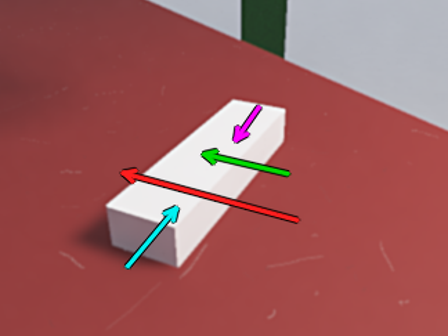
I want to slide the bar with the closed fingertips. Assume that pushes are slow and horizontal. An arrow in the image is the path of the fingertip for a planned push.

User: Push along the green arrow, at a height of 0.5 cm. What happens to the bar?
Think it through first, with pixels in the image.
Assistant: The push goes from [287, 173] to [204, 154].
In the image, it goes mostly left.
The center of mass is at [211, 167]. Projected to the push's height, it's at [211, 175].
The push's line passes above the center of mass.
Pushing left, above the center of mass, turns it counterclockwise.
Answer: It slides, and turns counterclockwise by about 35° (seen from above).
